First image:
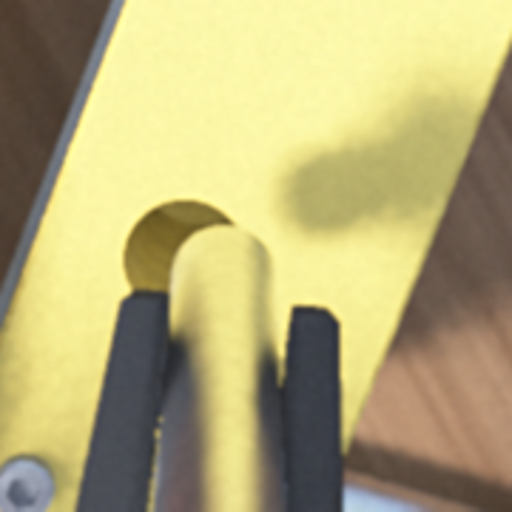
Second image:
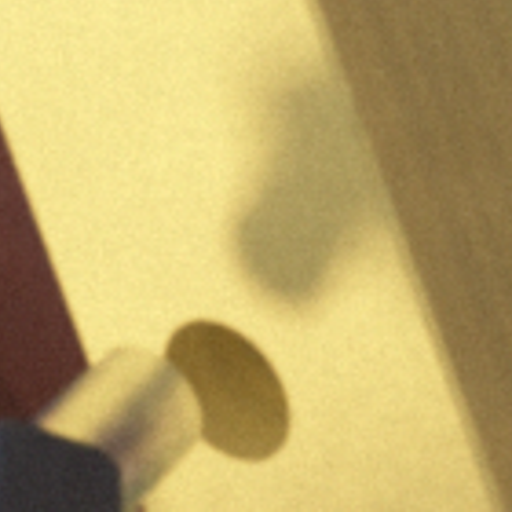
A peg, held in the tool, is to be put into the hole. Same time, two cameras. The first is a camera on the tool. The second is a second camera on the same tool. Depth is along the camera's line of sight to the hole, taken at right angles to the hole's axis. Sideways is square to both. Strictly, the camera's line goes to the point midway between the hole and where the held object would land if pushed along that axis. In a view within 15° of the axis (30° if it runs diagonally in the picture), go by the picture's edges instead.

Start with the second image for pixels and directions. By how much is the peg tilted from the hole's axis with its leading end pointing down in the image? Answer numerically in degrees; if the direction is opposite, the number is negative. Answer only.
-2
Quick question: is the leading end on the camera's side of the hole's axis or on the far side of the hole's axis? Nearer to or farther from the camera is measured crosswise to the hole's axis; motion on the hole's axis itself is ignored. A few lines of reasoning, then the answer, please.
The second image: leading end at (156, 395), hole at (225, 390)
The first image: leading end at (224, 269), hole at (185, 259)
Let g be the gap along the axis, d the offset away from the second image's camera, and s the offset downward in the second image
s ≈ -2.3 mm
In the second image it looks 3.1 mm out along the axis: 0.74 g + 0.67 d + 0.01 s = 3.1
In the first image it looks 2.6 mm across the axis (right is positive): -0.96 d + 0.27 s = 2.6
Solving: g = 7.3 mm, d = -3.4 mm
Answer: Camera's side
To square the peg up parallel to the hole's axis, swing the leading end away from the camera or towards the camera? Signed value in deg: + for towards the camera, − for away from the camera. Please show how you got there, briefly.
If it were straight, the peg would be seen about 49° from end-on
It's seen about 47° from end-on
Its rear end leans 49 - 47 = 2° towards the camera, so its leading end points away from the camera
Answer: 2
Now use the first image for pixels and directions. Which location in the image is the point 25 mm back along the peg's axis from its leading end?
(219, 497)
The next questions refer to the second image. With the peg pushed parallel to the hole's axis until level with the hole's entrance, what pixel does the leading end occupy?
(230, 331)
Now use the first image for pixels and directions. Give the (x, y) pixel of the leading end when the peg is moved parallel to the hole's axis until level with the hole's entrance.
(229, 223)
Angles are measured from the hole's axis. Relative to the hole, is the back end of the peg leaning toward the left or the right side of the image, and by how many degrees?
Toward the right side, 2 degrees
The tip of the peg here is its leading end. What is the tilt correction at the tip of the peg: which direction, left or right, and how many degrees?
Right, 2°
